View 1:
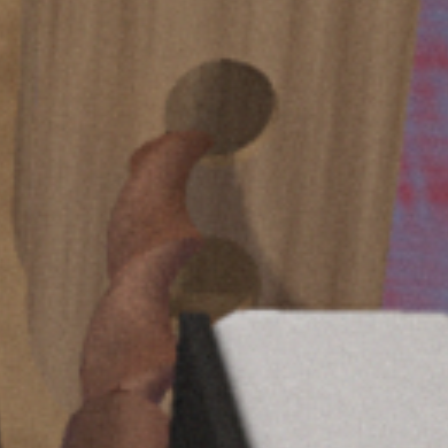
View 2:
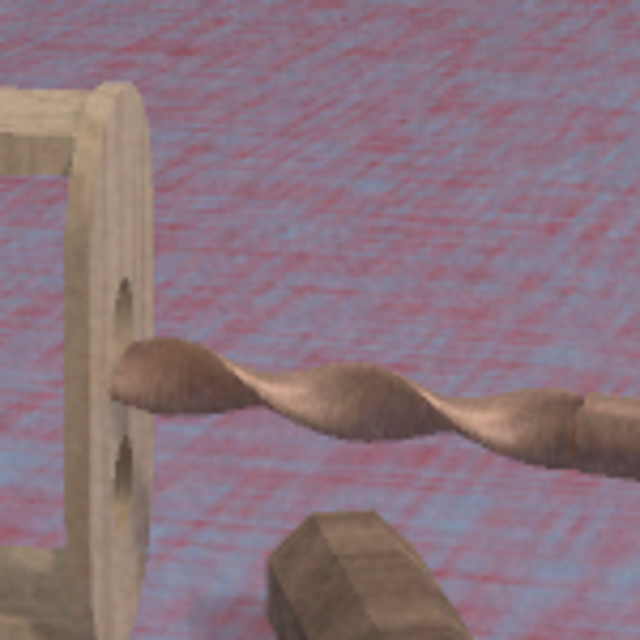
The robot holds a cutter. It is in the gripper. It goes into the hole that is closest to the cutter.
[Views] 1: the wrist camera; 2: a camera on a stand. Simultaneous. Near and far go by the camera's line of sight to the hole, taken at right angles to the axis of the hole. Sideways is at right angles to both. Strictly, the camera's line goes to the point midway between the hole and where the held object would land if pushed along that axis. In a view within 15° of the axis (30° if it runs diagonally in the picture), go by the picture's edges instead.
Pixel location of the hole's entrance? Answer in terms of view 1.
[221, 113]

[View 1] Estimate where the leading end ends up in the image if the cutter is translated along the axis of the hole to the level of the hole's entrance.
[169, 148]

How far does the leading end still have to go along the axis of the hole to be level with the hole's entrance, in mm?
1 mm

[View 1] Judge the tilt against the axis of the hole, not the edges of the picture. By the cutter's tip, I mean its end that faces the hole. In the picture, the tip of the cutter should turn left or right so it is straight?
left

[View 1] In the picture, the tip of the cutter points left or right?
right

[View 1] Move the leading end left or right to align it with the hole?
Right

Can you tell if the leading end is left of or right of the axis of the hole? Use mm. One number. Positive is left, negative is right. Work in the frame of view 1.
4

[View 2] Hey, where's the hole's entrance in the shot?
[122, 327]

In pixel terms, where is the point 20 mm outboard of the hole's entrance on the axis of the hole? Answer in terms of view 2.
[388, 337]

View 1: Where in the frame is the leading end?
[170, 152]

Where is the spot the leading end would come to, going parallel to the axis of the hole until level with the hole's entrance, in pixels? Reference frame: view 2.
[114, 369]

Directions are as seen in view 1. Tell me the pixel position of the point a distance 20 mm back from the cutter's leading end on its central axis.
[146, 298]

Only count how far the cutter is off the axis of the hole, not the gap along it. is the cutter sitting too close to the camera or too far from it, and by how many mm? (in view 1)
too far from the camera, 1 mm

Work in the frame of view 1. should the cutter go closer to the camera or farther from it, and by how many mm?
closer to the camera, 1 mm

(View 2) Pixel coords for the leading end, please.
[123, 370]

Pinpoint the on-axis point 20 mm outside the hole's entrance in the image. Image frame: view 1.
[274, 246]

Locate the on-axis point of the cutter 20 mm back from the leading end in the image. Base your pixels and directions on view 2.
[380, 404]
